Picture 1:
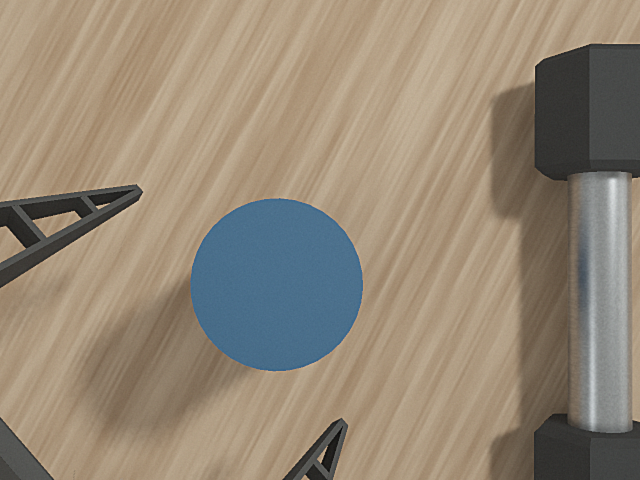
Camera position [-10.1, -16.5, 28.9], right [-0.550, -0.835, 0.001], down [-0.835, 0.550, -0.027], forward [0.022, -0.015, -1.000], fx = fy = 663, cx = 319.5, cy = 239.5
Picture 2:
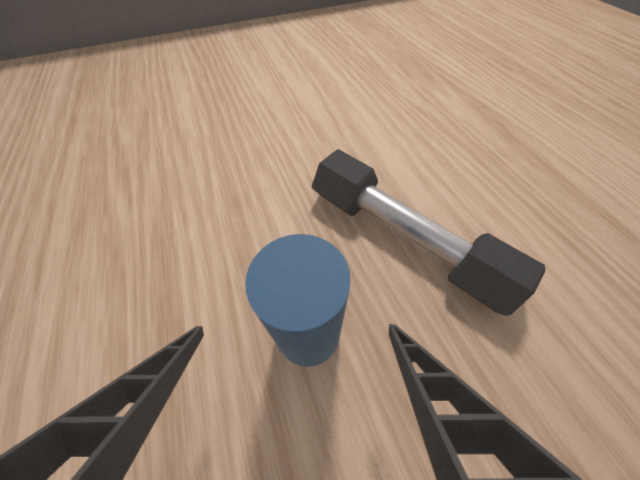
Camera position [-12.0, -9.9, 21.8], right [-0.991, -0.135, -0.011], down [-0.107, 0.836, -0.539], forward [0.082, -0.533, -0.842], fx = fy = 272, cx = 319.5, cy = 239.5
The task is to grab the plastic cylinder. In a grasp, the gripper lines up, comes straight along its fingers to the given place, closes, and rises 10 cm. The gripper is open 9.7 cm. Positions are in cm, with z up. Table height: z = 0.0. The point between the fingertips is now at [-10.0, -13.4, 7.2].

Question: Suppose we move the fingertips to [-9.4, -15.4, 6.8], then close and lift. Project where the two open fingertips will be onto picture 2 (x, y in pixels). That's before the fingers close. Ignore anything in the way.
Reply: [208, 296] and [376, 295]

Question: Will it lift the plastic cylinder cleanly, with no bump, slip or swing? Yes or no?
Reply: Yes
